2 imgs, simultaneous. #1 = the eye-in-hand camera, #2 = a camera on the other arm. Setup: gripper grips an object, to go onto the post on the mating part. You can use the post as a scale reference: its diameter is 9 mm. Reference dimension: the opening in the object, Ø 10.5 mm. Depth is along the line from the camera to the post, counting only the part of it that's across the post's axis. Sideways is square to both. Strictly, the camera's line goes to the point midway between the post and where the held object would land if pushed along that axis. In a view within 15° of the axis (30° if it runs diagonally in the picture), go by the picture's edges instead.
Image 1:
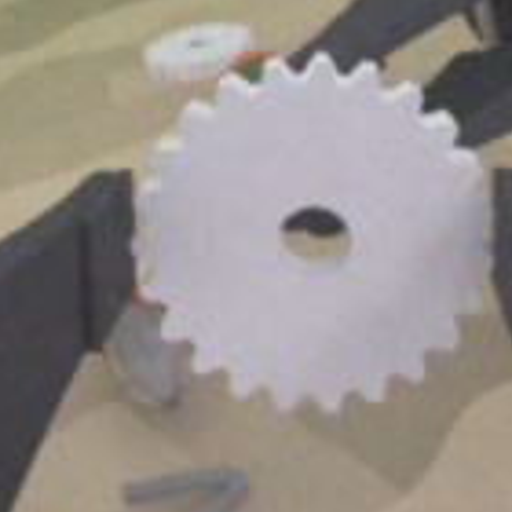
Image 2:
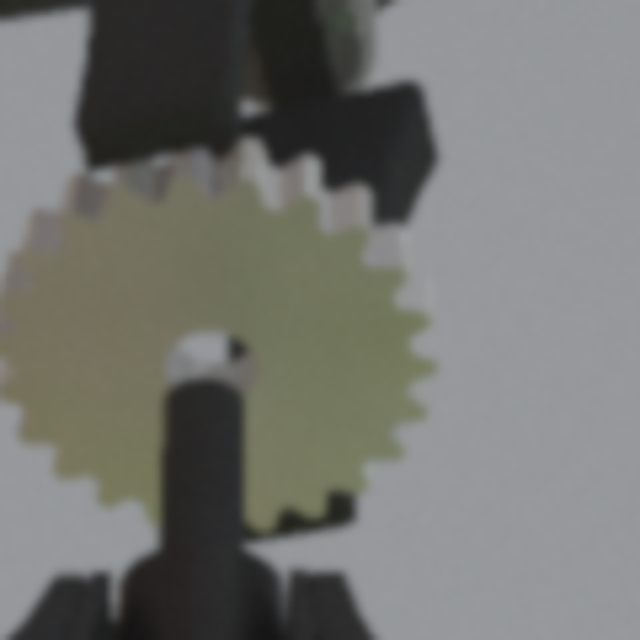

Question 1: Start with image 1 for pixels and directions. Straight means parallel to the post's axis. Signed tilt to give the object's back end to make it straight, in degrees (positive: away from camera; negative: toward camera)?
+4°
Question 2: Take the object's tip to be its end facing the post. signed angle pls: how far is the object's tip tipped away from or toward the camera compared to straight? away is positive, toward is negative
+4°
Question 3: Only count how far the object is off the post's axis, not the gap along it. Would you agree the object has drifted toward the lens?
Yes
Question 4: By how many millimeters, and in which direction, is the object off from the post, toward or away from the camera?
1.3 mm toward the camera
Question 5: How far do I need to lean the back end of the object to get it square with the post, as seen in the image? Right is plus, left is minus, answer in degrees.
8°
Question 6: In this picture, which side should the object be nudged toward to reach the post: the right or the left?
It should be nudged toward the right.
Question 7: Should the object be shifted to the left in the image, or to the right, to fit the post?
It should be shifted to the right.
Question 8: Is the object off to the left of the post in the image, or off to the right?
It's off to the left.
